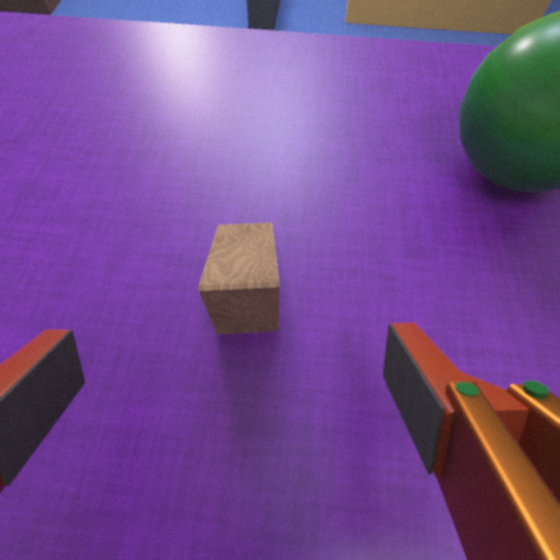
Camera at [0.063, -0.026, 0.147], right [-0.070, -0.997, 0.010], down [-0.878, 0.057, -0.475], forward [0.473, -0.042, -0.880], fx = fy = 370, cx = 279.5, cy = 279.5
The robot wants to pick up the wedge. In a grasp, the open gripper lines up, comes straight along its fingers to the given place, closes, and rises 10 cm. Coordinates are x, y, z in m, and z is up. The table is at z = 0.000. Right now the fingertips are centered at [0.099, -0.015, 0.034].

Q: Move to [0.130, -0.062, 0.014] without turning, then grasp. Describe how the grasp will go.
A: A finger hits the wedge on the way in.

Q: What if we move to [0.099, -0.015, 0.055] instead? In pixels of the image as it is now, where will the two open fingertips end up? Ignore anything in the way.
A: [40, 332] and [406, 325]

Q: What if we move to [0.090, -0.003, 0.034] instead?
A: [32, 387] and [351, 379]

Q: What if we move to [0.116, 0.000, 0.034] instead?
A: [42, 308] and [329, 303]
